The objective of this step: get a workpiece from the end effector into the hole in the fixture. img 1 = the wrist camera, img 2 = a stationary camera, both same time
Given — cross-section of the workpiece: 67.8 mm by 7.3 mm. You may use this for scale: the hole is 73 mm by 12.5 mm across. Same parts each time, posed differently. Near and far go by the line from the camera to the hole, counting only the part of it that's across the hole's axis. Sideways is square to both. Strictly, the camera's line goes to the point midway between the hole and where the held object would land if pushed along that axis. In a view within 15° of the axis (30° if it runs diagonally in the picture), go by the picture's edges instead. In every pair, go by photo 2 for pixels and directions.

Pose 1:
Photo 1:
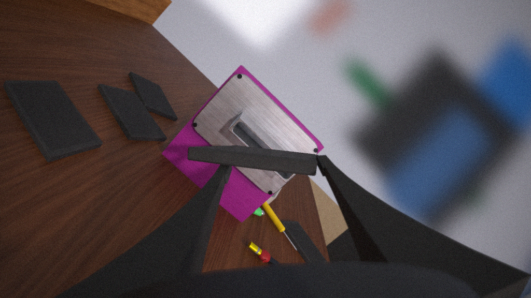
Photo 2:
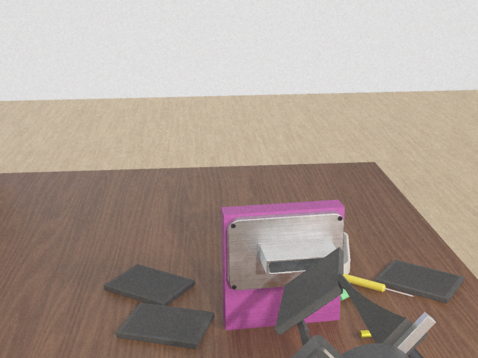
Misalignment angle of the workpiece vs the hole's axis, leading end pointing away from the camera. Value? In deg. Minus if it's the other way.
12
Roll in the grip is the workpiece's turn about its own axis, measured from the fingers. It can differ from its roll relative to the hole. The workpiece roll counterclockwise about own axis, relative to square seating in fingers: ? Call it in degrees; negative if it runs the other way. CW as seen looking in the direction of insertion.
-10
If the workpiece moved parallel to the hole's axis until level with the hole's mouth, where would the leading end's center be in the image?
(305, 253)

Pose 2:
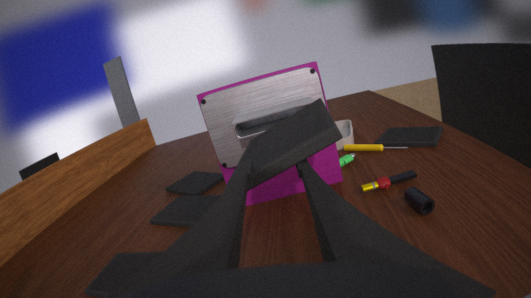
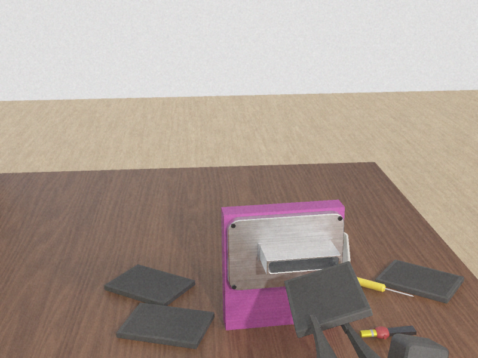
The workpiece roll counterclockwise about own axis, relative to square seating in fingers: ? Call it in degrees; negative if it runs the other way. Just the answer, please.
29
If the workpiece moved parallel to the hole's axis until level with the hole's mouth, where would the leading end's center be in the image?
(312, 264)

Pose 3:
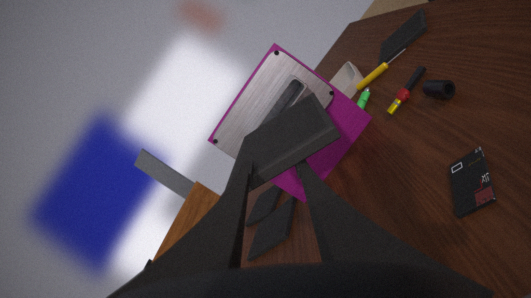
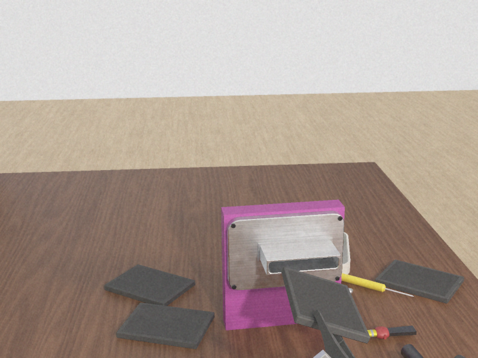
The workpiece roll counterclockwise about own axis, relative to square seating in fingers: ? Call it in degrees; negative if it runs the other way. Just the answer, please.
30
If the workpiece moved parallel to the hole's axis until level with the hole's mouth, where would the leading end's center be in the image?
(306, 265)

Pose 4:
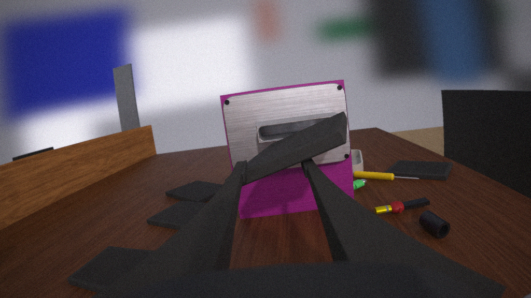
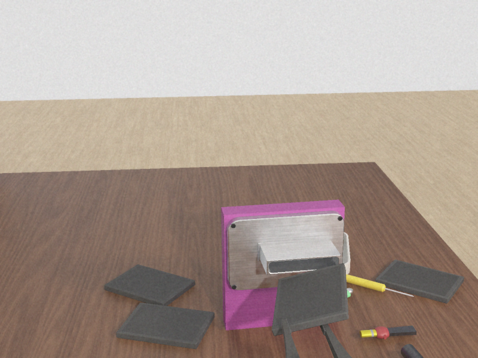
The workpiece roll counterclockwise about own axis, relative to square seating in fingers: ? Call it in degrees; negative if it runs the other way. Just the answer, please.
23
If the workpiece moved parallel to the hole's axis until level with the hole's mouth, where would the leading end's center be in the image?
(307, 266)

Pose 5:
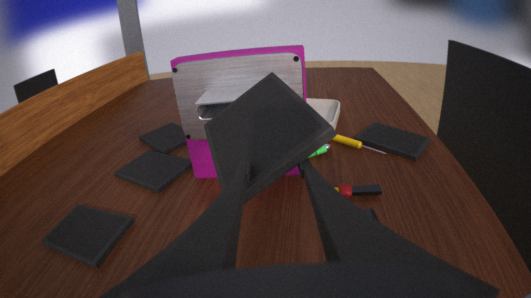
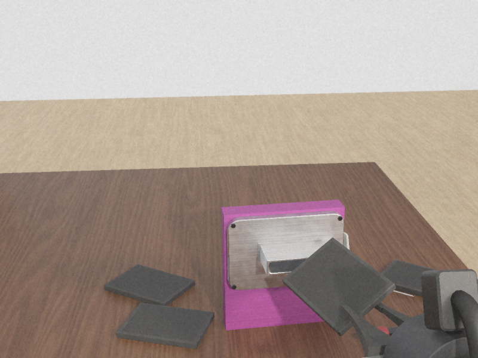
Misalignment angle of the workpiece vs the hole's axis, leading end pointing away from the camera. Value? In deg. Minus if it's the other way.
-16
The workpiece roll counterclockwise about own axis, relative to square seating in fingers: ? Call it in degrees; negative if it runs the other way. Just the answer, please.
29
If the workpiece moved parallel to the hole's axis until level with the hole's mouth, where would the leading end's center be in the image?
(305, 256)
